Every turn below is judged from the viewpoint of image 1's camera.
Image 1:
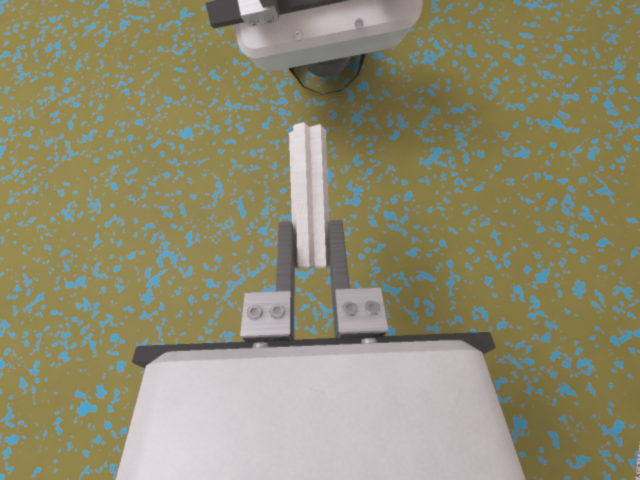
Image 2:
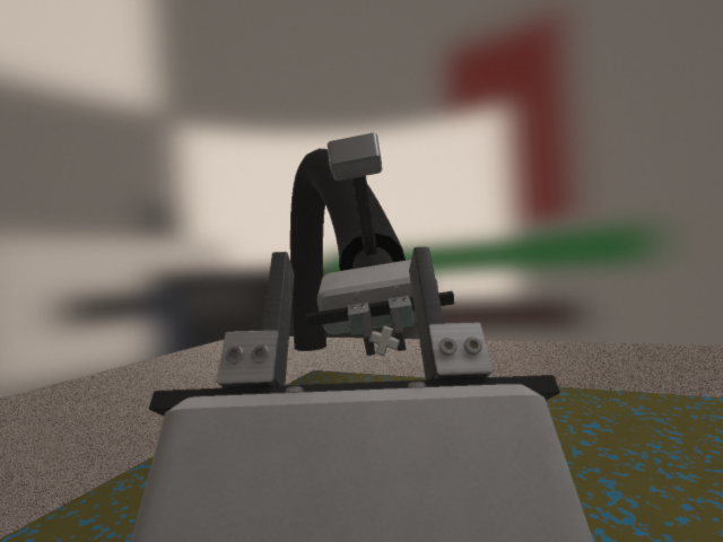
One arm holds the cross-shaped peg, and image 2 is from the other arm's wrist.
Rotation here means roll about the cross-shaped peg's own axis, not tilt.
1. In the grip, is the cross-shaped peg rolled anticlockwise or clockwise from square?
Anticlockwise
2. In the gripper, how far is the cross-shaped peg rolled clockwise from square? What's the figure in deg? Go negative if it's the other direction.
-27
